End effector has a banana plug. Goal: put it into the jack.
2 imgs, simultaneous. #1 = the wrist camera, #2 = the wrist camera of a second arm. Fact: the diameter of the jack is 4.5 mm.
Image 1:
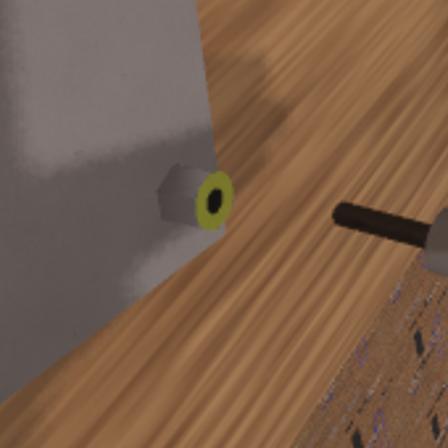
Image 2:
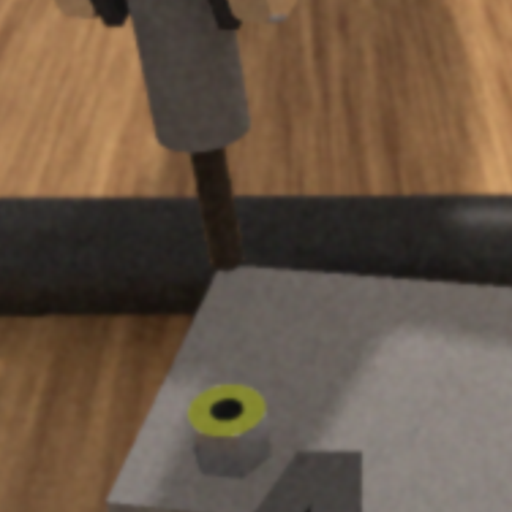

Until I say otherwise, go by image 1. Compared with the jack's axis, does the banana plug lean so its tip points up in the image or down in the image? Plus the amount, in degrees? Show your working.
Tip at (336, 212)
10 mm back along its center line: (393, 227)
If it were straight, that would be at (393, 223)
The difference has a component of 3.8 px down in the image
At about 6.42 px/mm, that's 3.8 / 6.42 = 0.6 mm
Its rear end leans asin(0.6 / 10) = 3° that way, so its tip points up in the image
Answer: up, 3°
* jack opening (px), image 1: (214, 201)
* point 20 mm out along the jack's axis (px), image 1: (320, 222)
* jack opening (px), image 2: (226, 409)
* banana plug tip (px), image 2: (228, 265)
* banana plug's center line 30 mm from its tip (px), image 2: (184, 27)
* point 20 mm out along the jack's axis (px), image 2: (211, 284)
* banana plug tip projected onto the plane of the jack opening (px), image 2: (244, 412)
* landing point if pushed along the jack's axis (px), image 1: (213, 188)
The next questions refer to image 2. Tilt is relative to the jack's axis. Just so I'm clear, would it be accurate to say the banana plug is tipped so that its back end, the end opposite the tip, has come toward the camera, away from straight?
No
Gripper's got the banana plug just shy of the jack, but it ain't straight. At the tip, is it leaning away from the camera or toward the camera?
Toward
